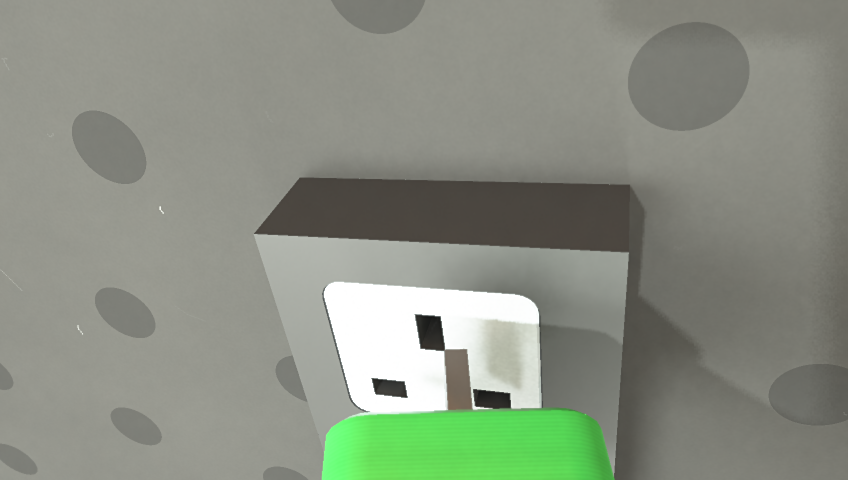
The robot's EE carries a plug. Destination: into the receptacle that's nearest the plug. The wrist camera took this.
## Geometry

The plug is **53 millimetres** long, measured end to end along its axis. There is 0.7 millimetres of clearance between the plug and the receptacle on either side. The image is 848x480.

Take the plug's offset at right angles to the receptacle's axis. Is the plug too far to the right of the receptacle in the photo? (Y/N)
Y
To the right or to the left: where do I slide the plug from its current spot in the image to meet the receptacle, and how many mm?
To the left, 5.0 mm
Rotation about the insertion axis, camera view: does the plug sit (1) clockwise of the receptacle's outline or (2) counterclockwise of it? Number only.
1
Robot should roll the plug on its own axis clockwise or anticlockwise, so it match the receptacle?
anticlockwise
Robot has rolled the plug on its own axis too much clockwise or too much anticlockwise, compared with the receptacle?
clockwise
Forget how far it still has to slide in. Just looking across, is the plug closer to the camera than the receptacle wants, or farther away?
closer
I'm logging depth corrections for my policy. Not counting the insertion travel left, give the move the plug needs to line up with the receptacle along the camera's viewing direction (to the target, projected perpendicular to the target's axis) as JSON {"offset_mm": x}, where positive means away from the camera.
{"offset_mm": 3.6}
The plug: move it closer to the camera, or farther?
Farther
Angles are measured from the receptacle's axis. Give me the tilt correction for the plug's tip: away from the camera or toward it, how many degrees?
Away from the camera, 3°
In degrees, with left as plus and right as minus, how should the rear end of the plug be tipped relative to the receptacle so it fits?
+17°
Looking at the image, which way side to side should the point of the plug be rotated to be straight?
Right
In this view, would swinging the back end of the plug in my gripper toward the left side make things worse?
No
